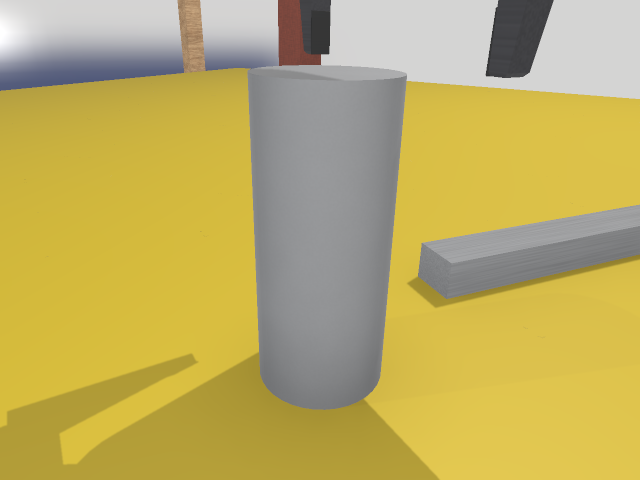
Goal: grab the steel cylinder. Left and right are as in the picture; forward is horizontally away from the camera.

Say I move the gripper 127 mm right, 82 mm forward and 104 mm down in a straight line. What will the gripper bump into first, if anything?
Nothing
